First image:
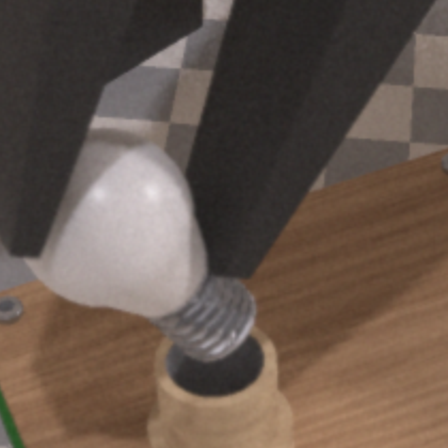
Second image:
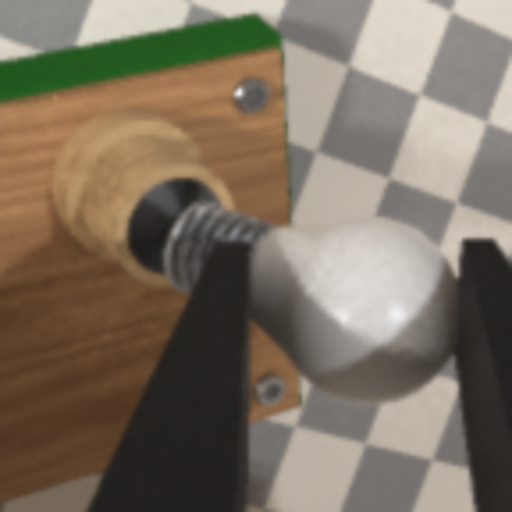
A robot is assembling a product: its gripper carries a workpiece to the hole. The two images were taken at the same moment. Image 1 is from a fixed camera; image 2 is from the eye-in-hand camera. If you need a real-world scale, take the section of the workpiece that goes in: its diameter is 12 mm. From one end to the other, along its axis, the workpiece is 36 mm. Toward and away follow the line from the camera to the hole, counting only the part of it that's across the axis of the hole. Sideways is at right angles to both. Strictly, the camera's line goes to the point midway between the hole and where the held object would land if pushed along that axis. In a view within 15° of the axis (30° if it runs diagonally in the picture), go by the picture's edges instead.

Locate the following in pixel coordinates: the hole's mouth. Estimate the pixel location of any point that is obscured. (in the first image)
(215, 360)

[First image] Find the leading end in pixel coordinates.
(220, 324)

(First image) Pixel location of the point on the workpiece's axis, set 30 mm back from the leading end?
(81, 196)

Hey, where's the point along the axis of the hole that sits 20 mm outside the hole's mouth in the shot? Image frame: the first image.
(206, 252)

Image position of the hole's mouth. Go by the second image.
(175, 226)

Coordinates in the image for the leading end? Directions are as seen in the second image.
(190, 244)

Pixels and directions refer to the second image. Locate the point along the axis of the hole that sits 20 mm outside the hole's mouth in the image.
(241, 287)

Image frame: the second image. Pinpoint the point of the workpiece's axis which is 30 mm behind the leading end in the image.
(402, 322)

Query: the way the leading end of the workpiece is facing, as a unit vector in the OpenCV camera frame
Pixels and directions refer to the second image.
[-0.85, -0.27, 0.45]

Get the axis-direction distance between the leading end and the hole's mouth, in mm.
7.1 mm

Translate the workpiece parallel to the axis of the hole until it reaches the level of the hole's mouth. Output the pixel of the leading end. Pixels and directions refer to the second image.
(168, 224)

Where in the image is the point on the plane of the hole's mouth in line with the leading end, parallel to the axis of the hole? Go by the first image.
(223, 361)

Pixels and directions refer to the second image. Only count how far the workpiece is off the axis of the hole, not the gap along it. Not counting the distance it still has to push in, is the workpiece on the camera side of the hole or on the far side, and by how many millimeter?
On the camera side, 1.1 mm.

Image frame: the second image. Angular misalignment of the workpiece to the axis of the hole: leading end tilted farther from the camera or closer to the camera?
closer

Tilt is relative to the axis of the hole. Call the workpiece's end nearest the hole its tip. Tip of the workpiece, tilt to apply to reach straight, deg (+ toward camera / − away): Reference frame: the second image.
-25.2°
